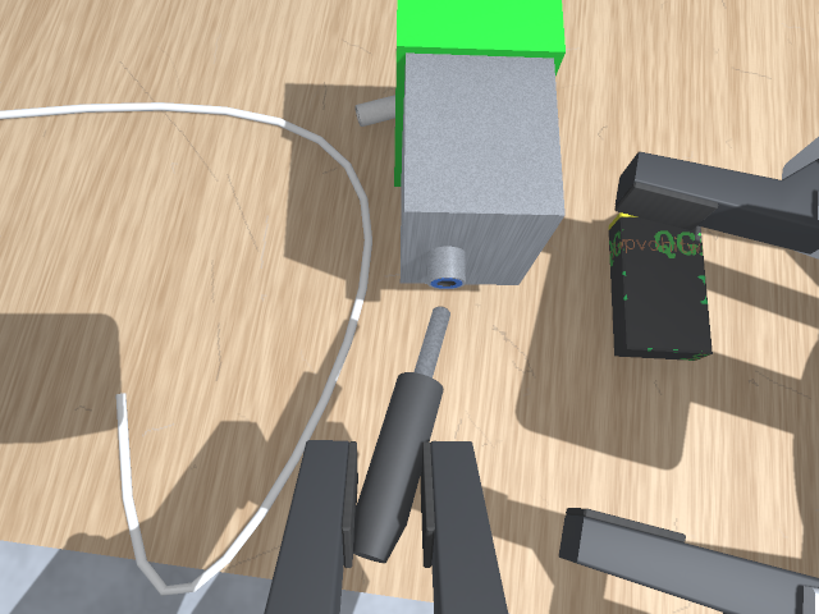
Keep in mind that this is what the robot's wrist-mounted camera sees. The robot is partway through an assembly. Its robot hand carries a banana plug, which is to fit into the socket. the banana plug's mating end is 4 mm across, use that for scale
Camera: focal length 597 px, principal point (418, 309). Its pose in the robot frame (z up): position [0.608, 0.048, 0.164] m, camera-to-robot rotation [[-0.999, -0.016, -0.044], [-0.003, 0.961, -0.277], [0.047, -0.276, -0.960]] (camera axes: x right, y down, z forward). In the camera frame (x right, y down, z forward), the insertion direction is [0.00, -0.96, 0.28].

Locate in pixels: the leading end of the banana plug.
(442, 309)
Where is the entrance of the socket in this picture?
(446, 283)
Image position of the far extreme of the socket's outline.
(446, 286)
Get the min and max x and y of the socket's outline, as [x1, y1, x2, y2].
[436, 280, 456, 286]
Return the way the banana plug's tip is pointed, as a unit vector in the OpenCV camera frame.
[0.27, -0.83, 0.49]
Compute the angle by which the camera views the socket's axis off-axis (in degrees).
71
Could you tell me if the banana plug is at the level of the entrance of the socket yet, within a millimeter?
No
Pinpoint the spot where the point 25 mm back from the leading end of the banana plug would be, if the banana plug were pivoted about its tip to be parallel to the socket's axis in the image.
(443, 426)
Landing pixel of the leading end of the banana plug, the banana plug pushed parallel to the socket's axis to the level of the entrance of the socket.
(442, 279)
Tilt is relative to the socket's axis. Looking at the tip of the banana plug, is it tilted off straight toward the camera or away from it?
Away
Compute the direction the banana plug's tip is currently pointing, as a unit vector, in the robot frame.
[-0.27, -0.93, -0.23]
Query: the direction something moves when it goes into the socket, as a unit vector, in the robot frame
[0.00, -1.00, 0.00]
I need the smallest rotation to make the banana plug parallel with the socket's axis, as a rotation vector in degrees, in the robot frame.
[-14, 0, 16]
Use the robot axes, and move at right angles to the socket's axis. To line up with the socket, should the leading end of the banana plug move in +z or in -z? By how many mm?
2.6 mm -z
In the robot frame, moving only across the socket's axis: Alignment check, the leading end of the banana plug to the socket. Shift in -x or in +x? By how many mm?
1.2 mm -x
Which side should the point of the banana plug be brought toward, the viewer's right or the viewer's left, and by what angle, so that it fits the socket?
The viewer's left, 15°
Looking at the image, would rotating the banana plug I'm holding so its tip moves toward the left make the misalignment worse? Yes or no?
No
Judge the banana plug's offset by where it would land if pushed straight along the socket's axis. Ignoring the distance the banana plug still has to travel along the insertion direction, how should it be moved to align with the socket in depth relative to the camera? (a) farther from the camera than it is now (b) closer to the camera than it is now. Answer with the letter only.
a
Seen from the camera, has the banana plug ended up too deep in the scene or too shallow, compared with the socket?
Too shallow
